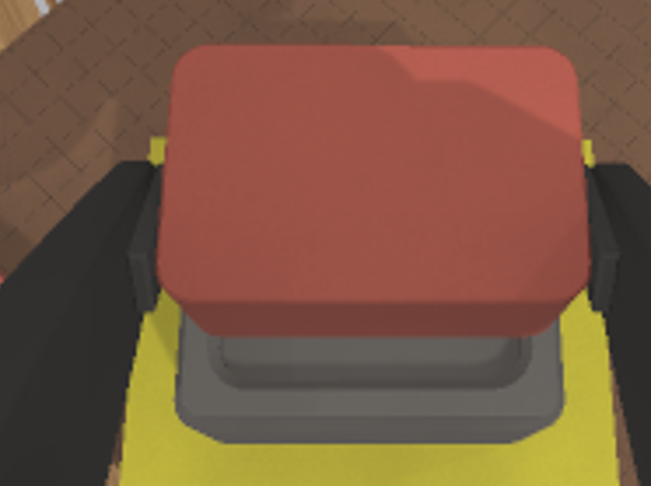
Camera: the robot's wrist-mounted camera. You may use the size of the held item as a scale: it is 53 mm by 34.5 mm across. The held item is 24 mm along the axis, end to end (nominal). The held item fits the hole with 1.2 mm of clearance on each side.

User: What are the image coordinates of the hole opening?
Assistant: (370, 278)
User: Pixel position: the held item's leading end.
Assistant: (375, 221)
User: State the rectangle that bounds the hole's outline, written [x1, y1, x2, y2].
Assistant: [215, 184, 523, 379]
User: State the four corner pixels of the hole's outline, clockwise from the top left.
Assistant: (227, 184), (514, 184), (523, 378), (215, 379)
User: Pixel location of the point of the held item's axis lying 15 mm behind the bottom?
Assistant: (375, 189)
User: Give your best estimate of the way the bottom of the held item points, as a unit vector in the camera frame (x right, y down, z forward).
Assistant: [-0.02, 0.36, 0.93]
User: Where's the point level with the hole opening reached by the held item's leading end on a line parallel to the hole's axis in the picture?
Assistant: (375, 281)
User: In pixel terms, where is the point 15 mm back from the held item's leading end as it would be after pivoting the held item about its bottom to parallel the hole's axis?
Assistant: (375, 189)
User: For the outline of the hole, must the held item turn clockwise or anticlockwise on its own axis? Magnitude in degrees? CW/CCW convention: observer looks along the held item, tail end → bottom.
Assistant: 0°
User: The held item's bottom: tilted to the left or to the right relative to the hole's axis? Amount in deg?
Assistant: 0°
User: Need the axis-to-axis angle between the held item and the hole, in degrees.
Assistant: 0
